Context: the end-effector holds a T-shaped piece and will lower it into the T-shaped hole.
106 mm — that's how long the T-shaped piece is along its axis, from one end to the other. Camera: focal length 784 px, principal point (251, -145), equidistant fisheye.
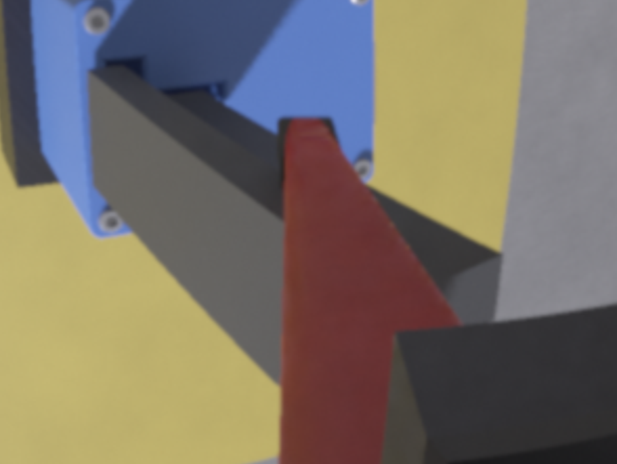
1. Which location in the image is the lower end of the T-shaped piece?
(147, 121)

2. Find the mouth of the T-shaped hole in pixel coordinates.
(168, 115)

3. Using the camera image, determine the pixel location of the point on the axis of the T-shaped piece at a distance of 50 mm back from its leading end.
(240, 193)

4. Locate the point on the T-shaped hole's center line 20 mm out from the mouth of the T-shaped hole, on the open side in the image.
(197, 138)

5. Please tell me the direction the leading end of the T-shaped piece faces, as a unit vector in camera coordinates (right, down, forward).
[-0.49, 0.00, 0.87]

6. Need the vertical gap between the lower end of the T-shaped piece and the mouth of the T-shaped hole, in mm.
1 mm

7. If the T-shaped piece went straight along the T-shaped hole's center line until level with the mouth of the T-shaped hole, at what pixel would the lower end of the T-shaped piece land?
(146, 119)

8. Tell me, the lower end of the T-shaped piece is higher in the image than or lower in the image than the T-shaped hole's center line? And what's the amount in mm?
lower, 1 mm

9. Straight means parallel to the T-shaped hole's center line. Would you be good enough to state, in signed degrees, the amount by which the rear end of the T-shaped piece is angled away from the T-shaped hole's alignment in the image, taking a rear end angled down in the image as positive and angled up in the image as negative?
+1.6°

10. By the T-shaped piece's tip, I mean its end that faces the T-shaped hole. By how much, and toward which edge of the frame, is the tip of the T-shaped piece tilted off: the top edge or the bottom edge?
1.6° toward the top edge

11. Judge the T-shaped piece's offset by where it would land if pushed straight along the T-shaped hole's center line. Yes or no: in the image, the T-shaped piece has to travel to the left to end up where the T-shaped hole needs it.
No
